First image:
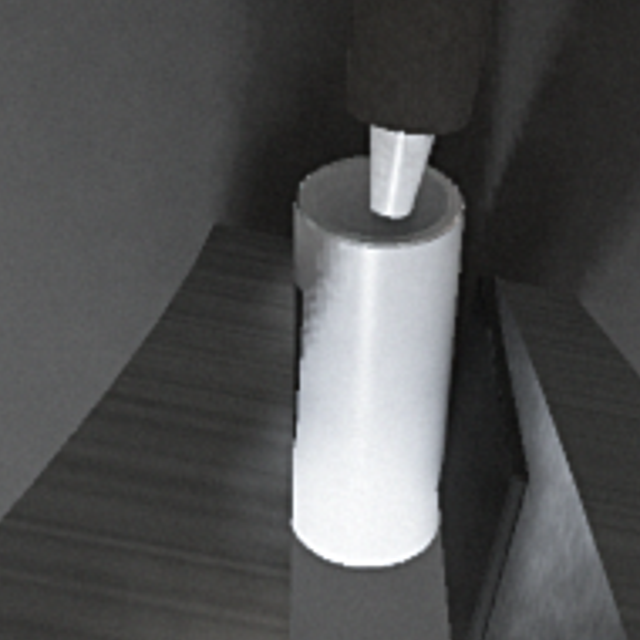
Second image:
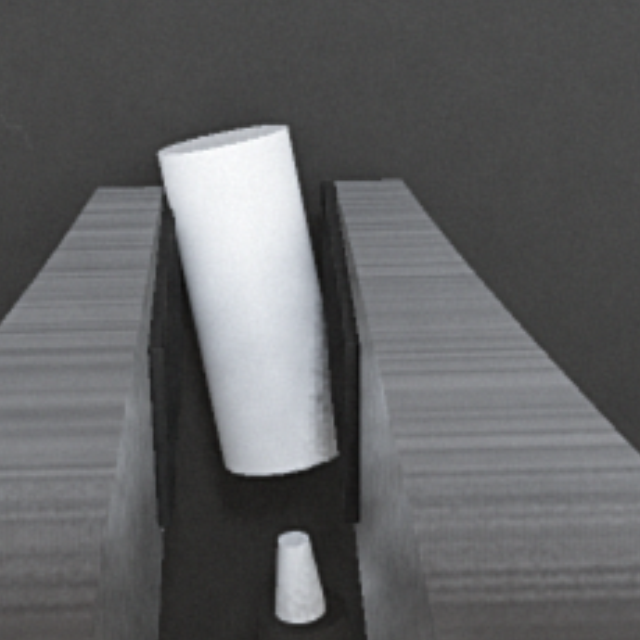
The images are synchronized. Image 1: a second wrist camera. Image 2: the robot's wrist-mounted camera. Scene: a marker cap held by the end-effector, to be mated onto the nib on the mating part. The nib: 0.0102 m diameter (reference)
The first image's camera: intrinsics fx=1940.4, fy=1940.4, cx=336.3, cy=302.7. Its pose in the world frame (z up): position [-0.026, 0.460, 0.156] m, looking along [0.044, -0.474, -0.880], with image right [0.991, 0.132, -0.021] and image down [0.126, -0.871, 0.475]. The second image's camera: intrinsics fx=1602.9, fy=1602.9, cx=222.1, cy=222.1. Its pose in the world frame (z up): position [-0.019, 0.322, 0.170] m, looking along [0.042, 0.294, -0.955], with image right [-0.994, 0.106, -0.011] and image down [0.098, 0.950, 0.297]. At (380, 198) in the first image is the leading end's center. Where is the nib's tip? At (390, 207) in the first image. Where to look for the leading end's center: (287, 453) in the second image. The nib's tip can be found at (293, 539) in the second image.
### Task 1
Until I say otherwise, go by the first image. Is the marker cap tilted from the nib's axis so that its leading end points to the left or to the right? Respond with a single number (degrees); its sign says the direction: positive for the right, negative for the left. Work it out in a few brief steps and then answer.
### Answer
Leading end at (380, 198)
30 mm back along its center line: (366, 483)
If it were straight, that would be at (330, 508)
The difference has a component of 31.4 px to the right
At about 11.43 px/mm, that's 31.4 / 11.43 = 2.7 mm
Its rear end leans asin(2.7 / 30) = 5° that way, so its leading end points to the left
So: -5
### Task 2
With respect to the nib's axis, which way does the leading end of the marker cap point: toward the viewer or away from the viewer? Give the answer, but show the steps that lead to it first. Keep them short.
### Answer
Leading end at (380, 198)
30 mm back along its center line: (366, 483)
If it were straight, that would be at (330, 508)
The difference has a component of 26.9 px away from the viewer
At about 6.39 px/mm, that's 26.9 / 6.39 = 4.2 mm
Its rear end leans asin(4.2 / 30) = 8° that way, so its leading end points toward the viewer
So: Toward
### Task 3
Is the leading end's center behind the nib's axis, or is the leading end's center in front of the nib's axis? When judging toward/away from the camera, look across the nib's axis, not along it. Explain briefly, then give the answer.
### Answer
The first image: leading end at (380, 198), nib at (390, 207)
The second image: leading end at (287, 453), nib at (293, 539)
Let g be the gap along the axis, d the offset away from the first image's camera, and s the offset to the right in the first image
s ≈ -0.9 mm
In the first image it looks -0.6 mm out along the axis: 0.9 g - 0.43 d = -0.6
In the second image it looks 8.8 mm out along the axis: 0.88 g + 0.48 d - 0.02 s = 8.8
Solving: g = 4.3 mm, d = 10.4 mm
So: Behind
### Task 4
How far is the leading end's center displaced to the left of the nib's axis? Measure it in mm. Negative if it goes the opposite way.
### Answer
0.9
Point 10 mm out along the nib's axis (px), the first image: (371, 325)
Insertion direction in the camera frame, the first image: [0.13, -0.87, -0.47]
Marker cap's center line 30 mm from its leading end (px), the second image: (229, 174)
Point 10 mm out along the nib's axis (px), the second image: (283, 447)
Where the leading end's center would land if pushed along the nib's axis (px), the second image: (291, 490)
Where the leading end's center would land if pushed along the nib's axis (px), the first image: (387, 148)
